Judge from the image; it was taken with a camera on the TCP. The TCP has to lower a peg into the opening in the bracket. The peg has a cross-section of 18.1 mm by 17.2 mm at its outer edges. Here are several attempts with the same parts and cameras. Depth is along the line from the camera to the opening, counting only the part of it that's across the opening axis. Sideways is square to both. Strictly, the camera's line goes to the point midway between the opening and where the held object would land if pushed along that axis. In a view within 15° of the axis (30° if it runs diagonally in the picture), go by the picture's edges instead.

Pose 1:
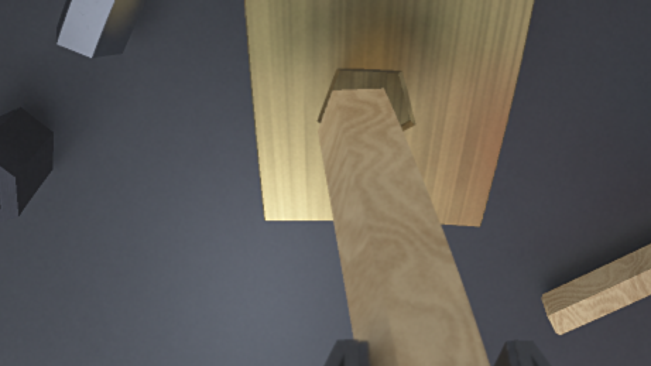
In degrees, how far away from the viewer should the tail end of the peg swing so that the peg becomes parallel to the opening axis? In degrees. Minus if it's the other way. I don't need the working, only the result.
-6
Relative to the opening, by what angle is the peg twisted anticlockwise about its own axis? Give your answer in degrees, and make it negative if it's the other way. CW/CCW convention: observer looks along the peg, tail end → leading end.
1
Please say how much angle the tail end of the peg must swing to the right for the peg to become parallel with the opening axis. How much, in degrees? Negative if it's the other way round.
-7
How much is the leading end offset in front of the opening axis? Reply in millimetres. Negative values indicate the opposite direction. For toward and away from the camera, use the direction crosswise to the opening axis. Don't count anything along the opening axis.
-1.2

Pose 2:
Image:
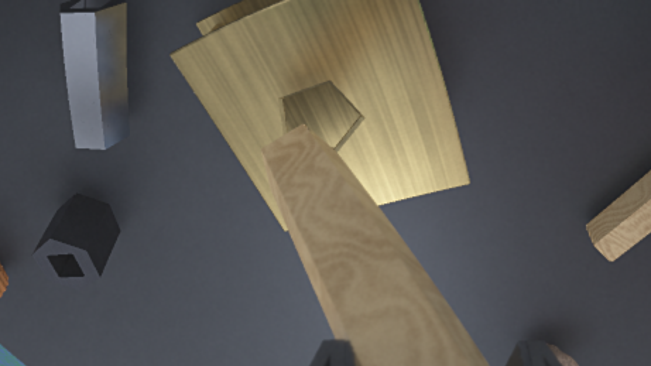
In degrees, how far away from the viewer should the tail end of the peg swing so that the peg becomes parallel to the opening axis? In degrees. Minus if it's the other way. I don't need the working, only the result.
11
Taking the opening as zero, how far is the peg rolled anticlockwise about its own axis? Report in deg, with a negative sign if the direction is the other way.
3
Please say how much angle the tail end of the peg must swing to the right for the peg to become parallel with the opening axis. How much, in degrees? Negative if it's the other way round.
-18
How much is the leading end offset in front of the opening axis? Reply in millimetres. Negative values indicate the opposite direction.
-1.8

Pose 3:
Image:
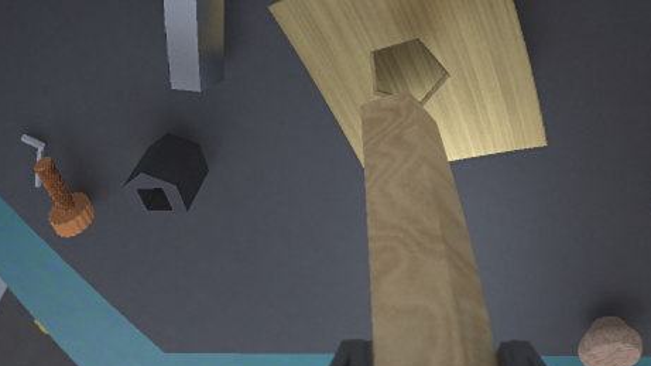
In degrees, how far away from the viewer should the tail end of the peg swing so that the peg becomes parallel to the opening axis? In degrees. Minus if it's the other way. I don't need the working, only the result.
6
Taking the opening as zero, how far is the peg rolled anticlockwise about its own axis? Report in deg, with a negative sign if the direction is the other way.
-1
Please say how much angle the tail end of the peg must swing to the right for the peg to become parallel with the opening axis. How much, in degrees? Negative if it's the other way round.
-9
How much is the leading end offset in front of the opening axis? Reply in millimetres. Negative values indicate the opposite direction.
2.0

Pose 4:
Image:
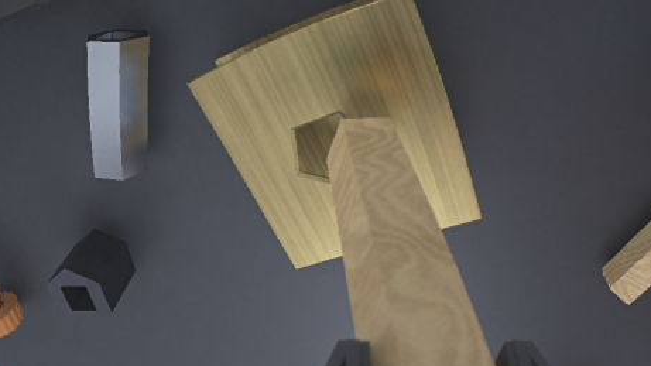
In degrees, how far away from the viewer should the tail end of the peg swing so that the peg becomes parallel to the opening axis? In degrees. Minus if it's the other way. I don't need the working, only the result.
-2
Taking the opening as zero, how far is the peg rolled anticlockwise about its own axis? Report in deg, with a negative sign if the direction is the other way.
-22
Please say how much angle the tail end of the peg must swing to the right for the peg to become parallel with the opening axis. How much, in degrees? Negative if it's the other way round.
-10
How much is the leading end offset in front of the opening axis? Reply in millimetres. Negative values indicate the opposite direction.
8.0

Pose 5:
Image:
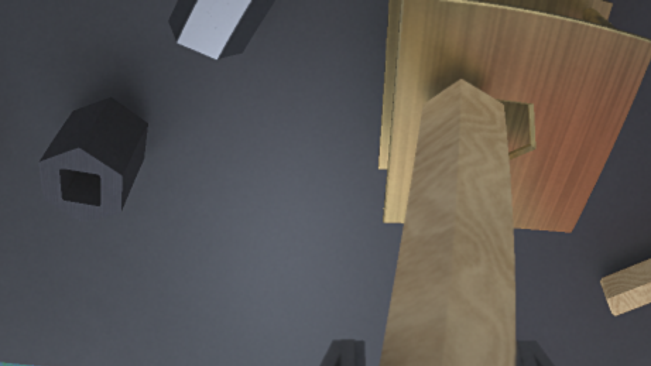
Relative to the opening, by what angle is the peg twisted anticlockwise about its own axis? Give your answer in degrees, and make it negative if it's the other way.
-23
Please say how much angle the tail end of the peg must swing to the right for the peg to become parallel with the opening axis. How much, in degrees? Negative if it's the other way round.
10
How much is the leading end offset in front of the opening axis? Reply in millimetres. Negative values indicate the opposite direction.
11.8

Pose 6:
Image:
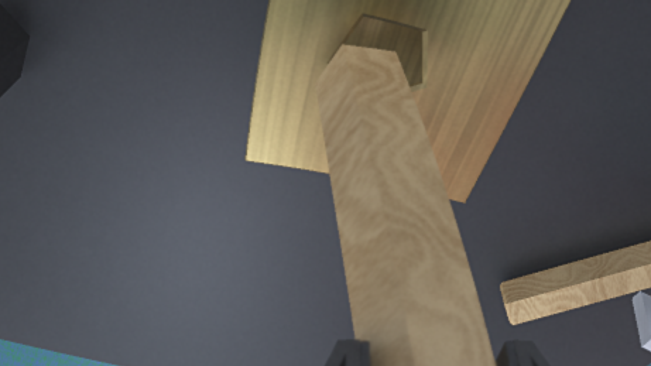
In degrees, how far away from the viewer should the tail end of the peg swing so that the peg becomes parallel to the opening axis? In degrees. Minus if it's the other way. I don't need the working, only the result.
-13
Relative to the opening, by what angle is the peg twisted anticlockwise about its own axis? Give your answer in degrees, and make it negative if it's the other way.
1
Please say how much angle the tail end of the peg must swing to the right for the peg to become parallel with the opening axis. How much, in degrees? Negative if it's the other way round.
-6
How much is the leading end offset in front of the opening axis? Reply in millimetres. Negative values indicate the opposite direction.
-0.8

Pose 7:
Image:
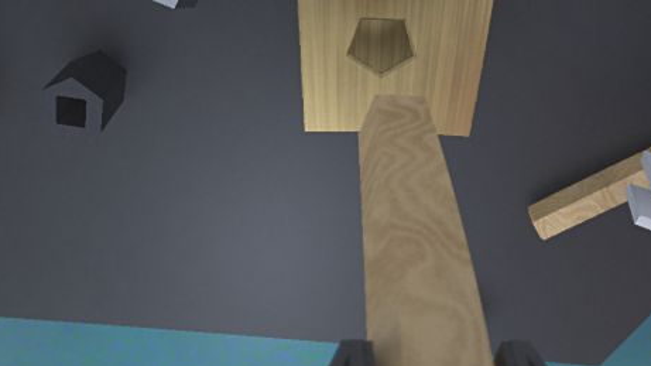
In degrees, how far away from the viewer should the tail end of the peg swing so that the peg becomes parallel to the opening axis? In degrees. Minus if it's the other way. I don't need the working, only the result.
0
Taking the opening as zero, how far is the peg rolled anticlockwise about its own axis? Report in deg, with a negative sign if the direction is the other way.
0
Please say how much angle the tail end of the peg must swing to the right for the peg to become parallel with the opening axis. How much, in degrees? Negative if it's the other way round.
0
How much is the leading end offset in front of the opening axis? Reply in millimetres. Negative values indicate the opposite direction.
0.0

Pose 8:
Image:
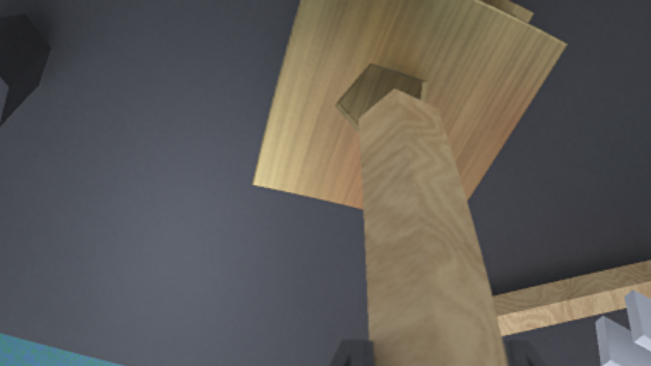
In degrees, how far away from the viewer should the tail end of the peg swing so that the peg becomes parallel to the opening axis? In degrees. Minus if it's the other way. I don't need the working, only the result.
0
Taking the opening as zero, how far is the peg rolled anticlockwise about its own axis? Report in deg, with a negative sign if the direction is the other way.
-8
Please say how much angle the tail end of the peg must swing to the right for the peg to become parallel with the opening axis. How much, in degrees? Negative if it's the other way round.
0
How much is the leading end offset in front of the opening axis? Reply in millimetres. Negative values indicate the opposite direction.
-0.9
